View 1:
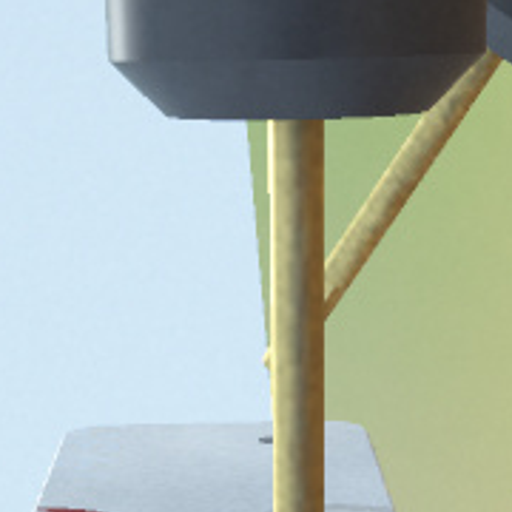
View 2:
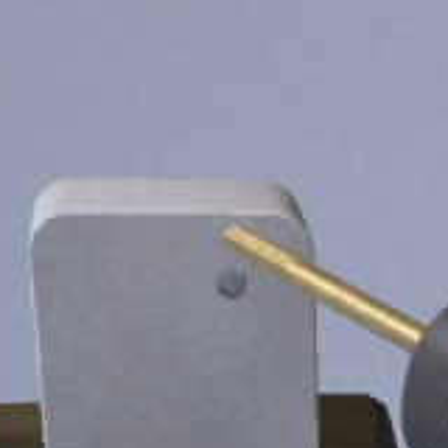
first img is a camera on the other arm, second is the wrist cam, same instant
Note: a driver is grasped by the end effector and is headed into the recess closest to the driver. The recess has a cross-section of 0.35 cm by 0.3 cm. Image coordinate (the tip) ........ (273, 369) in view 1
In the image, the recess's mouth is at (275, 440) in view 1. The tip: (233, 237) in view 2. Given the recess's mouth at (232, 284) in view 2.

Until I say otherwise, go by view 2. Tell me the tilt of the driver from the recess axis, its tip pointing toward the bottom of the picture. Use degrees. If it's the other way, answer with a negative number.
-12
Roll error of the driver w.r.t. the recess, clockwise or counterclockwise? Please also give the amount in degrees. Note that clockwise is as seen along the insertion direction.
counterclockwise, 5°
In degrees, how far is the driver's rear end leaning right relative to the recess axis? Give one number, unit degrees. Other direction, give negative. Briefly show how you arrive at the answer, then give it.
Tip at (233, 237)
20 mm back along its center line: (362, 308)
If it were straight, that would be at (246, 289)
The difference has a component of 114.6 px right
At about 10.89 px/mm, that's 114.6 / 10.89 = 10.5 mm
Its rear end leans asin(10.5 / 20) = 32° that way, so its tip points left
Final answer: 32
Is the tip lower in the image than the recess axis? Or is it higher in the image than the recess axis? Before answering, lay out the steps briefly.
Tip at (233, 237), recess at (232, 284)
Gap along the axis ≈ 5.2 mm
Pushed straight in, it lands at (230, 225)
Its miss has a component of 59.2 px toward the top of the picture
Scale that way ≈ 9.25 px/mm
Offset = 59.2 / 9.25 = 6.4 mm
Final answer: higher
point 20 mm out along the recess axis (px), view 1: (272, 213)
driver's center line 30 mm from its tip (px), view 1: (462, 87)
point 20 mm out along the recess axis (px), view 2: (244, 339)
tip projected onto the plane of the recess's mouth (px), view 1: (274, 424)
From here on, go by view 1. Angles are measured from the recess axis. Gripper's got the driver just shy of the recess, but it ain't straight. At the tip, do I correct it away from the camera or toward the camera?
Toward
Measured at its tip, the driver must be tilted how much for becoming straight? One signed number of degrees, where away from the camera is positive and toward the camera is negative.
-9°
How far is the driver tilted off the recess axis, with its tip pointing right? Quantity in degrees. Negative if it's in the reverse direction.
-33
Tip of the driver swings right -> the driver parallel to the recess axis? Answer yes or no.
yes
